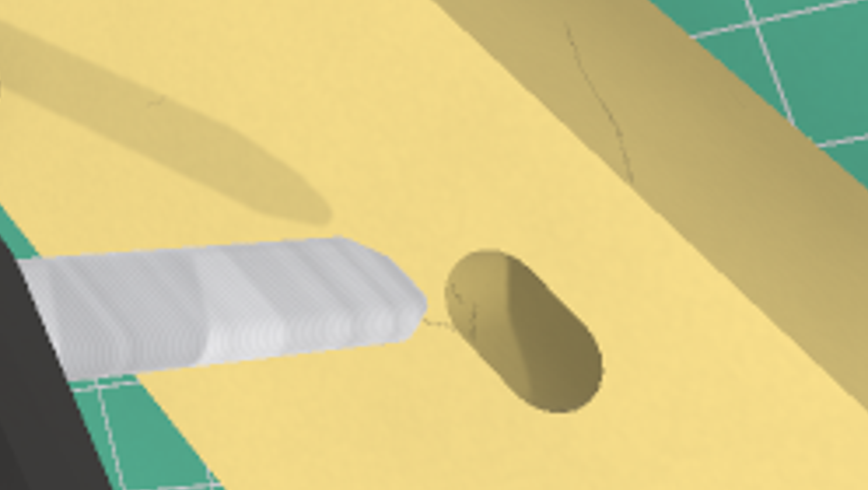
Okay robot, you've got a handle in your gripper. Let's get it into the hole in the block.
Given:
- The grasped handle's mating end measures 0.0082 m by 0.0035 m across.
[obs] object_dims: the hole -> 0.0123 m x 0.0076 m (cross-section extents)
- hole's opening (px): (521, 330)
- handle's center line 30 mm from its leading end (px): (142, 309)
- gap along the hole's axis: 10 mm
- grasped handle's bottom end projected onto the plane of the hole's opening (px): (475, 278)
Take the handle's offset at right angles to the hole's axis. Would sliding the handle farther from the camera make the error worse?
Yes
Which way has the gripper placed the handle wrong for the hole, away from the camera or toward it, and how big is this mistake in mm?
Away from the camera, 2 mm.
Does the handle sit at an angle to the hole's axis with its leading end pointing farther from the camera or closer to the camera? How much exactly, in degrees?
0 degrees
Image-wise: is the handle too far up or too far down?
Too far up
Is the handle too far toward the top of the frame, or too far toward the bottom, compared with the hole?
Too far toward the top
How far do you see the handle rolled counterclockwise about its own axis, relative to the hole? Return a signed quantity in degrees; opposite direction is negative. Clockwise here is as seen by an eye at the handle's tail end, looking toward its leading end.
0
